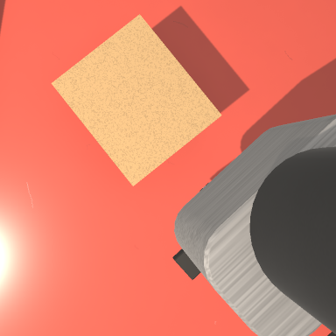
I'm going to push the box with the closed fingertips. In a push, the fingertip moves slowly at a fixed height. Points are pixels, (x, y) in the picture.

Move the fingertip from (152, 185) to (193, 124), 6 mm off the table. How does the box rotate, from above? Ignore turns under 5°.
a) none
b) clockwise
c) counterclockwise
c

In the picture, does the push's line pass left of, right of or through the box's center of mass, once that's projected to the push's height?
Right of it

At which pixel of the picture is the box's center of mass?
(133, 106)
